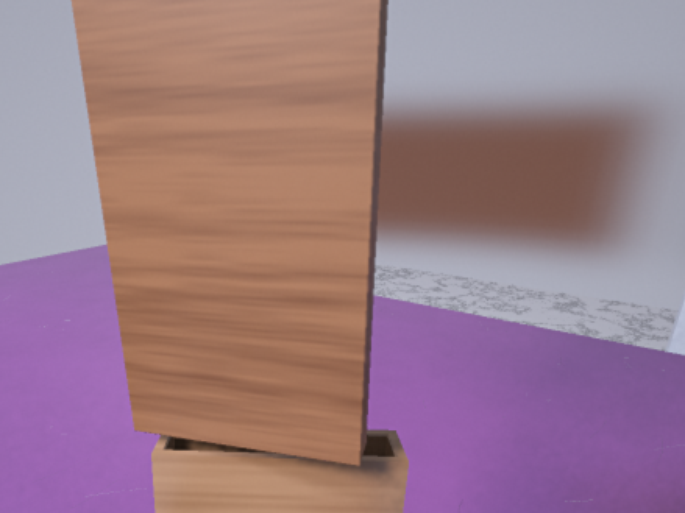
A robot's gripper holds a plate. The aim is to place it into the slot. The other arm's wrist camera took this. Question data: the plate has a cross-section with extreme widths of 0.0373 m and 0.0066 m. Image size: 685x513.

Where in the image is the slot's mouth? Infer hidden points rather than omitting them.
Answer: (280, 441)
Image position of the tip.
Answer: (246, 437)
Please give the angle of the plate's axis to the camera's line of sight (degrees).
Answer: 59°
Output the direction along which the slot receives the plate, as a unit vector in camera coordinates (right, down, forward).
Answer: [-0.02, 0.94, 0.34]
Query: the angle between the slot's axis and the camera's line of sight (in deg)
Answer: 62°
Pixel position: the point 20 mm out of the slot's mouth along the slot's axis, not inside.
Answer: (283, 330)
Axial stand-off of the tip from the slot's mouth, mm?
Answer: 3.5 mm
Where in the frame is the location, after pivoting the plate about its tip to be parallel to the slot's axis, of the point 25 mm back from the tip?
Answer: (247, 283)
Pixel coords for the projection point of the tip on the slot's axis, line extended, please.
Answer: (280, 423)
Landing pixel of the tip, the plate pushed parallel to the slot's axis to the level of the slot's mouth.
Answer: (246, 456)
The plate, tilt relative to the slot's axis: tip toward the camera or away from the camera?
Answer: away
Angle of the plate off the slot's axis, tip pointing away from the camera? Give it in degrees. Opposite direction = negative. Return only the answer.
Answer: 3
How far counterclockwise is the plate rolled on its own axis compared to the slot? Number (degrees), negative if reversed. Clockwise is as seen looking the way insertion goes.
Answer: -17
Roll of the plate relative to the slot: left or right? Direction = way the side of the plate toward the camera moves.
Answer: left
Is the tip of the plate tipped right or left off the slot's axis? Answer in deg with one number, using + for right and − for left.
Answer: 3
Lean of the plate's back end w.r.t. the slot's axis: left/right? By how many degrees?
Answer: left, 3°
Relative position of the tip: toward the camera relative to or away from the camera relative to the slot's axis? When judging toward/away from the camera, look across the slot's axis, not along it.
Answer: toward
